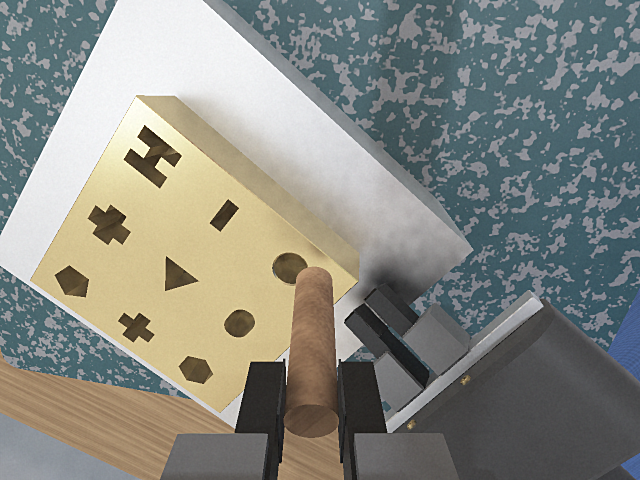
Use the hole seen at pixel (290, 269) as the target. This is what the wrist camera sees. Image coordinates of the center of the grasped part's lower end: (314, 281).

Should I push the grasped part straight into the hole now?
No. Swing the grasped part's back end 9° left and 7° to the near side, pivoting on its leading end. Move the grasped part 11.7 mm left and 9.5 mm to the far side. Then guide it straight in.

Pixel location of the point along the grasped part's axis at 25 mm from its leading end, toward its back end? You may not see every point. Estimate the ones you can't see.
(313, 324)

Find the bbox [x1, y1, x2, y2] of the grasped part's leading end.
[296, 266, 332, 295]

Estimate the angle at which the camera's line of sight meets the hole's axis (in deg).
28

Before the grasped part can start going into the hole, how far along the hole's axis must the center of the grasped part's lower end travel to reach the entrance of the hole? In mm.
21.2 mm

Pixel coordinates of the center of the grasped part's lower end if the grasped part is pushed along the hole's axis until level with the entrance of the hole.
(320, 260)
